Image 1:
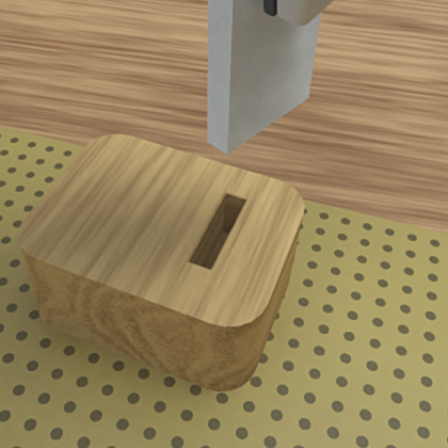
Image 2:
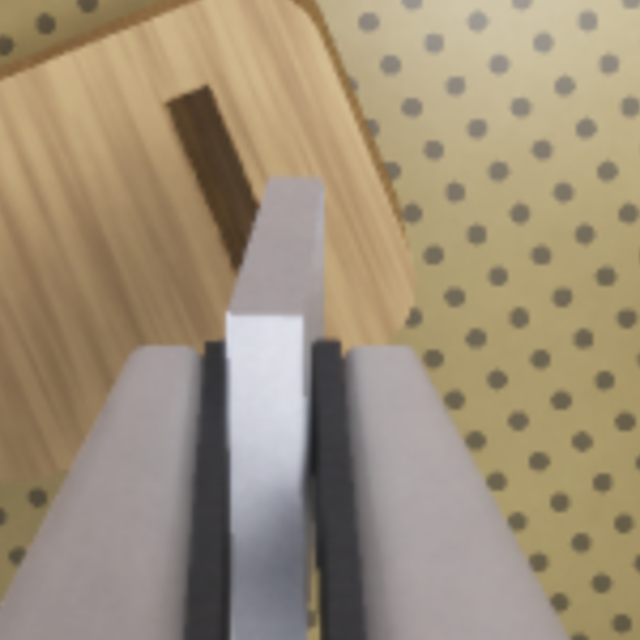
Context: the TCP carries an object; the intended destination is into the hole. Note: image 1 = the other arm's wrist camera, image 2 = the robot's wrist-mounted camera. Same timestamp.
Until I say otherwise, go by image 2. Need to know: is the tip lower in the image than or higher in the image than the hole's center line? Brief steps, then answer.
Tip at (296, 302), hole at (225, 186)
Gap along the axis ≈ 48.0 mm
Pushed straight in, it lands at (301, 198)
Its miss has a component of 10.7 px toward the bottom of the picture
Scale that way ≈ 6.77 px/mm
Offset = 10.7 / 6.77 = 1.6 mm
=> Lower
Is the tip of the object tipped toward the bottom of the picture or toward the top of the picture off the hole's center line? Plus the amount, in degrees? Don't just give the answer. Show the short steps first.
Tip at (296, 302)
30 mm back along its center line: (279, 408)
If it were straight, that would be at (291, 407)
The difference has a component of 1.8 px toward the bottom of the picture
At about 10.74 px/mm, that's 1.8 / 10.74 = 0.2 mm
Its tail end leans asin(0.2 / 30) = 0° that way
=> 0°
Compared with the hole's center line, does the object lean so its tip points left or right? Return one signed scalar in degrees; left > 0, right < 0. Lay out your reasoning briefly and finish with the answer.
Tip at (296, 302)
30 mm back along its center line: (279, 408)
If it were straight, that would be at (291, 407)
The difference has a component of 12.0 px left
At about 11.13 px/mm, that's 12.0 / 11.13 = 1.1 mm
Its tail end leans asin(1.1 / 30) = 2° that way, so its tip points right
=> -2
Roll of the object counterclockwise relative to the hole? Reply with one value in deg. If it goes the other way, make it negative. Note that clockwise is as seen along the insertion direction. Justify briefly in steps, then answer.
Across its tip, its midline runs from (270, 302) to (323, 302)
Matched to the hole, that would run from (272, 311) to (321, 293)
So it's rolled about 22° clockwise
=> -22
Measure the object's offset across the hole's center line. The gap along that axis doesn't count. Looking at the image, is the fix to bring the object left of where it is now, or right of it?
The fix is to bring it left.
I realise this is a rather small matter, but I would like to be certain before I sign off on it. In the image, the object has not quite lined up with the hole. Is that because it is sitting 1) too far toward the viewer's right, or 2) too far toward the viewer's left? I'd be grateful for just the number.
1
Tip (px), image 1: (260, 119)
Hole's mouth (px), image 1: (219, 228)
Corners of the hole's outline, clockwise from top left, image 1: (226, 192), (246, 198), (211, 268), (188, 261)
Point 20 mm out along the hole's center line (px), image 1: (222, 179)
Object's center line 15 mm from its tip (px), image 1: (264, 63)
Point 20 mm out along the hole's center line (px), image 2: (214, 222)
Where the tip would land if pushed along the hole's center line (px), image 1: (243, 252)
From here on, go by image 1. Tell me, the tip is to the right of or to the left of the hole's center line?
Right
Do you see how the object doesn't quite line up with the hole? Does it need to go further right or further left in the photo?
It needs to go further left.
